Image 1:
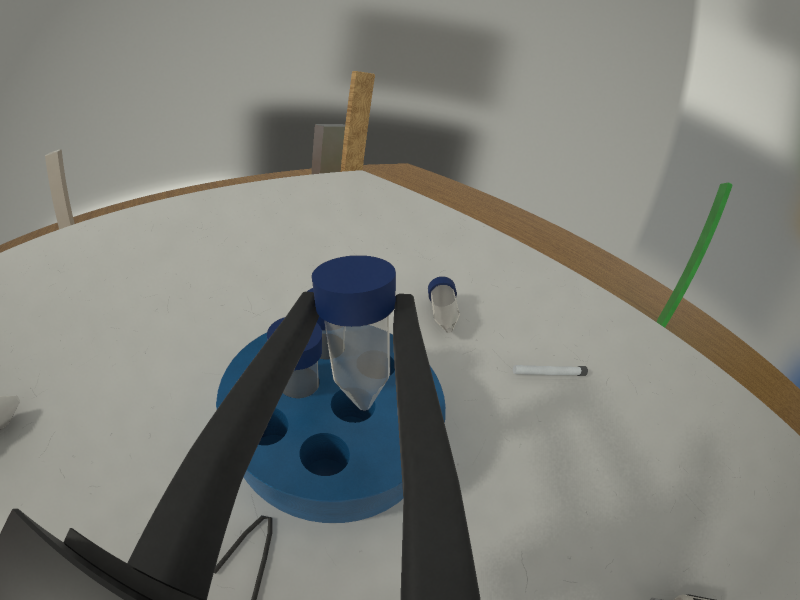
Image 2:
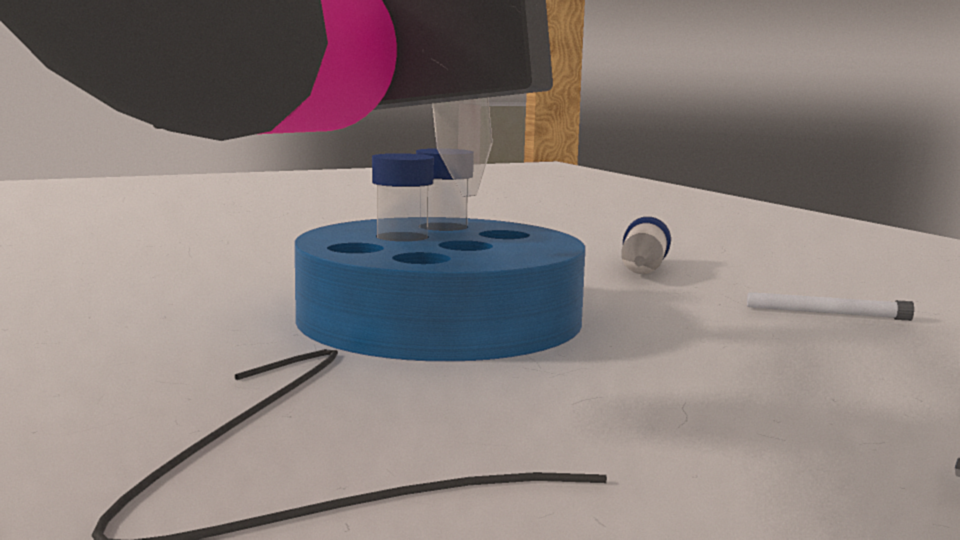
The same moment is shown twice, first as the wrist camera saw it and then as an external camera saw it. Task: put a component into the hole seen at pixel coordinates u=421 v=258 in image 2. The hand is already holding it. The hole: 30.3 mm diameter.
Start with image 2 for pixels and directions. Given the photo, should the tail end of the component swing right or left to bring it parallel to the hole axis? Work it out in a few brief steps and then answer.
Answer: Tip at [469, 195]
30 mm back along its center line: [464, 137]
If it were straight, that would be at [471, 137]
The difference has a component of 7.0 px left
At about 1.95 px/mm, that's 7.0 / 1.95 = 3.6 mm
Its tail end leans asin(3.6 / 30) = 7° that way, so its tip points right
Answer: Right
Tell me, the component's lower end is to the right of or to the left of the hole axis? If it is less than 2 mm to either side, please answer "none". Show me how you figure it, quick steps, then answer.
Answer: Tip at [469, 195], hole at [421, 258]
Gap along the axis ≈ 30.9 mm
Pushed straight in, it lands at [468, 254]
Its miss has a component of 46.8 px right
Scale that way ≈ 1.93 px/mm
Offset = 46.8 / 1.93 = 24.2 mm
Answer: Right
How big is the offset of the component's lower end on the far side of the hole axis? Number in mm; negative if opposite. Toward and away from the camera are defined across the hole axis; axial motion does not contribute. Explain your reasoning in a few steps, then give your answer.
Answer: Image 2: tip at [469, 195], hole at [421, 258]
Image 1: tip at [364, 405], hole at [324, 453]
Let g be the gap along the axis, d the offset away from image 2's camera, and s the offset to the right in image 2
s ≈ 24.3 mm
In image 2 it looks 32.5 mm out along the axis: 0.98 g + 0.2 d - 0.01 s = 32.5
In image 1 it looks 26.2 mm out along the axis: 0.47 g + 0.88 d + 0.06 s = 26.2
Solving: g = 31.1 mm, d = 11.5 mm
Answer: 11.5
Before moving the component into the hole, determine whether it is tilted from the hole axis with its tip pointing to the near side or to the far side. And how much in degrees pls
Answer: Near side, 5 deg
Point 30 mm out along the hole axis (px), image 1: [323, 427]
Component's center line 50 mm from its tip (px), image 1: [357, 334]
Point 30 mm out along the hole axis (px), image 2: [422, 200]
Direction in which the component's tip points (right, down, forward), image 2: [0.10, 0.99, 0.13]
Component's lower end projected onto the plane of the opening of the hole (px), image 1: [361, 434]
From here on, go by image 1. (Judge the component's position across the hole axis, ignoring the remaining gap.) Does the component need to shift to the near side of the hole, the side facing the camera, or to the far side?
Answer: near
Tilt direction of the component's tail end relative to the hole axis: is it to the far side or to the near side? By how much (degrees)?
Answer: Far side, 4 deg
